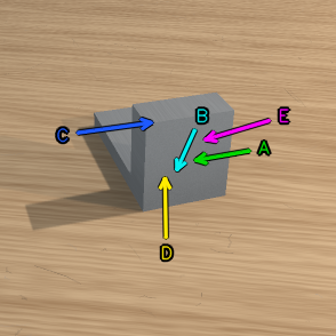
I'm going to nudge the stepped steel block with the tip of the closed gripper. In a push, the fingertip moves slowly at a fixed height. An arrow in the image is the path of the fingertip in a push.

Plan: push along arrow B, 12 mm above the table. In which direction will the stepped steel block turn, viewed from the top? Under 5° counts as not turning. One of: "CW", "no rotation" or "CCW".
CW
